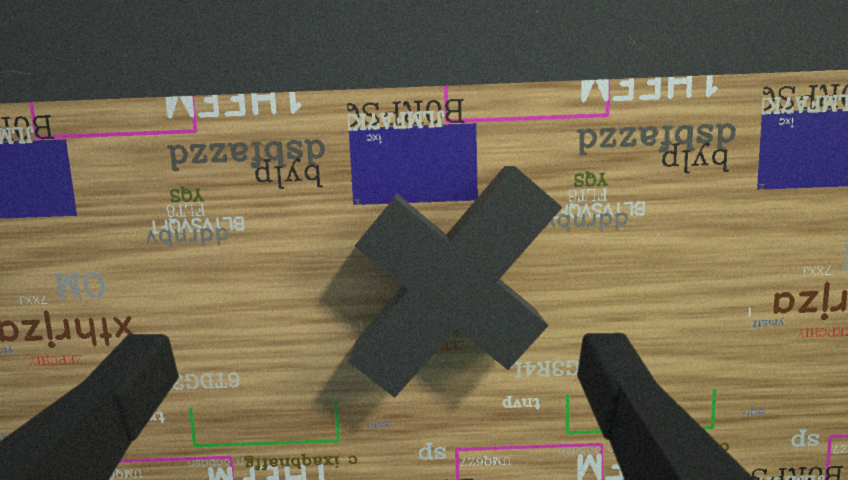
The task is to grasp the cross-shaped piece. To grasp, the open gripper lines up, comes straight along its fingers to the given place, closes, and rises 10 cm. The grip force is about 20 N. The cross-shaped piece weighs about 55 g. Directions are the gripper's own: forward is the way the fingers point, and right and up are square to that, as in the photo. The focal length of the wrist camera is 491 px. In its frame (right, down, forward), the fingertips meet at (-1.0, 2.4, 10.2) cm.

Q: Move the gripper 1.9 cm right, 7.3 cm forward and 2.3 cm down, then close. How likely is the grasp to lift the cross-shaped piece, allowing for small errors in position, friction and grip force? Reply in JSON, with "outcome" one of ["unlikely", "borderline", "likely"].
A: {"outcome": "likely"}

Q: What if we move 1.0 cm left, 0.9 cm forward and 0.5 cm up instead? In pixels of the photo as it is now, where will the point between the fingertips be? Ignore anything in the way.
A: (334, 312)

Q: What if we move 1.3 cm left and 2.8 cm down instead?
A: (325, 456)

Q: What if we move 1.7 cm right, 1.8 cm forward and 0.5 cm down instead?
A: (451, 328)

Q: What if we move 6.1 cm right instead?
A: (670, 355)

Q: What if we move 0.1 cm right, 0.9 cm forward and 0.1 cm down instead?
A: (385, 332)

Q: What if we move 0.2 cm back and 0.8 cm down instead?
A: (378, 393)

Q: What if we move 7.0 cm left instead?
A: (39, 356)
